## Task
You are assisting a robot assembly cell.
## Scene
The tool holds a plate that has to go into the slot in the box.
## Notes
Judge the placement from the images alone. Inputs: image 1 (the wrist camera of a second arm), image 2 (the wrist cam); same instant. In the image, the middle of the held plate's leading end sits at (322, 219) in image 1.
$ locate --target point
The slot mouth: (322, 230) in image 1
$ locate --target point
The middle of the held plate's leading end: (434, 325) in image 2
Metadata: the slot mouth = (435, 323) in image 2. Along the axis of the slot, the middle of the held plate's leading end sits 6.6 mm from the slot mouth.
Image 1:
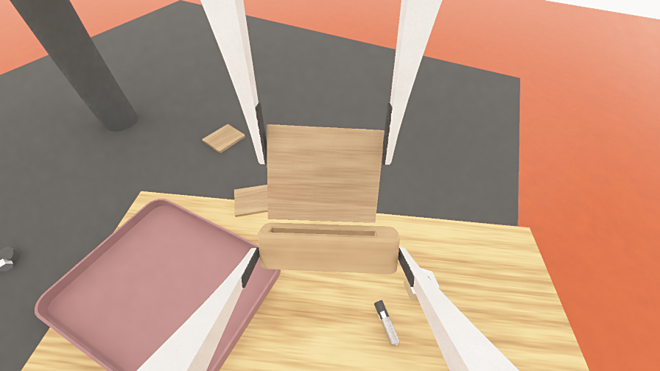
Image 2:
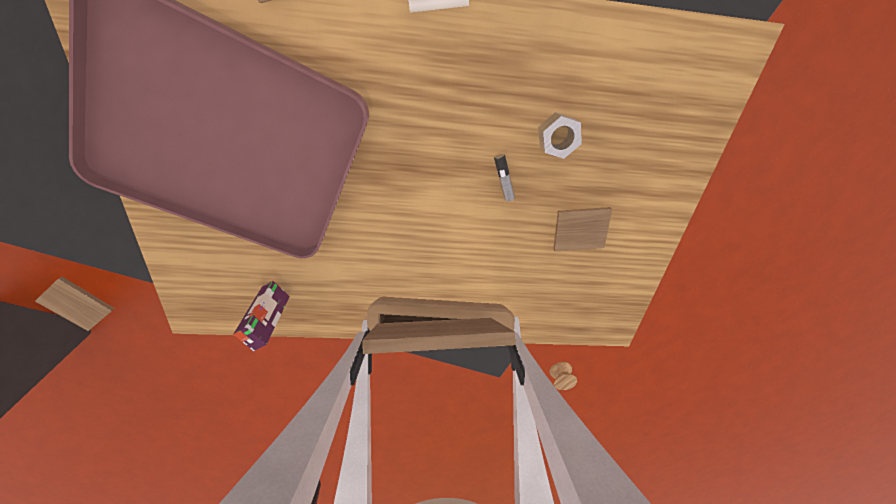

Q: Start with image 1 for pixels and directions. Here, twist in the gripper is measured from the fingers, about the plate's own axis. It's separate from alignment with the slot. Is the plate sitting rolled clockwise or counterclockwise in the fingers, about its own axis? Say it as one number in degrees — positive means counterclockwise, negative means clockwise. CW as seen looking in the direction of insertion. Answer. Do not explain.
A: 3
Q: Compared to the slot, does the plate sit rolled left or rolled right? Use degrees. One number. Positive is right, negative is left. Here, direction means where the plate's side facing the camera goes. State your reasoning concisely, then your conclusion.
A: Across its leading end, its midline runs from (268, 217) to (374, 221)
Matched to the slot, that would run from (270, 215) to (375, 223)
So it's rolled about 6° right
Final answer: 6
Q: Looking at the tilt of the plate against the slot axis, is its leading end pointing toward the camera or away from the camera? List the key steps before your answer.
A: If it were straight, the plate would be seen about 64° from end-on
It's seen about 67° from end-on
Its rear end leans 67 - 64 = 3° away from the camera, so its leading end points toward the camera
Final answer: toward
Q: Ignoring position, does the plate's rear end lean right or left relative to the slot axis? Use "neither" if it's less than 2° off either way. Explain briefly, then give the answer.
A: Leading end at (322, 219)
30 mm back along its center line: (324, 161)
If it were straight, that would be at (321, 162)
The difference has a component of 3.5 px right
At about 2.1 px/mm, that's 3.5 / 2.1 = 1.7 mm
Its rear end leans asin(1.7 / 30) = 3° that way, so its leading end points left
Final answer: right
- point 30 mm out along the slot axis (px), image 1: (321, 175)
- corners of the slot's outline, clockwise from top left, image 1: (271, 226), (374, 230), (375, 235), (269, 231)
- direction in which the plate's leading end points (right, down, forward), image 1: [-0.05, 0.96, 0.28]
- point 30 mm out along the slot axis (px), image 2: (434, 336)
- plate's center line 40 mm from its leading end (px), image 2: (439, 339)
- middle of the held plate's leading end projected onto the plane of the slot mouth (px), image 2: (435, 323)
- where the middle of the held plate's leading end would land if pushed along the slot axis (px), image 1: (322, 230)
